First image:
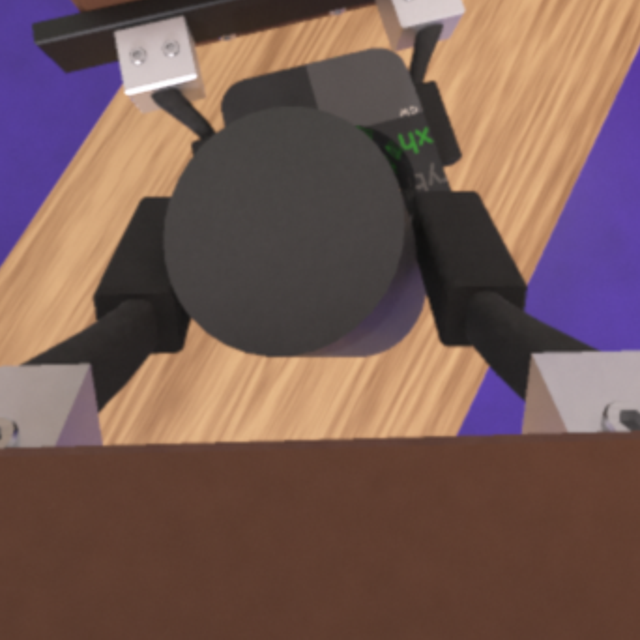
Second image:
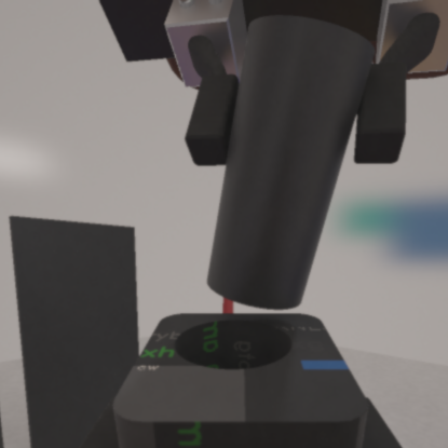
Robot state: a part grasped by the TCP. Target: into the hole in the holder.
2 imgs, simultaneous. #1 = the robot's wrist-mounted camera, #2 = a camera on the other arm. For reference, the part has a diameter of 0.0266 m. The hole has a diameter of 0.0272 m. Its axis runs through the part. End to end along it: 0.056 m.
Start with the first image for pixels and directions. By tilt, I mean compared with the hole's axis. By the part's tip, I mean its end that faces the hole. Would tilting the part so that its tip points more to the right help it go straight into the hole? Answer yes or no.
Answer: no
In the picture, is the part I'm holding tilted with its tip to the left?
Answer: No
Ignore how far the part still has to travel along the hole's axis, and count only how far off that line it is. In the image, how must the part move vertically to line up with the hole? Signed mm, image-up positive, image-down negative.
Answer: +19.8 mm
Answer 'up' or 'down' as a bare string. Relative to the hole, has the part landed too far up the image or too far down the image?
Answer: down
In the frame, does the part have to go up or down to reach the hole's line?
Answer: It has to go up in the frame.
